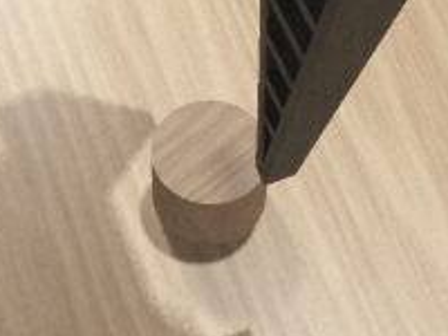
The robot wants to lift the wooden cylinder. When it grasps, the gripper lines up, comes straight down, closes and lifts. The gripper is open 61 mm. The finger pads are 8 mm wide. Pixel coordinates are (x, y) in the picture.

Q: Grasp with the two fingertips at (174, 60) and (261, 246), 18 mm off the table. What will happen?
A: It's held firmly, and lifts cleanly.
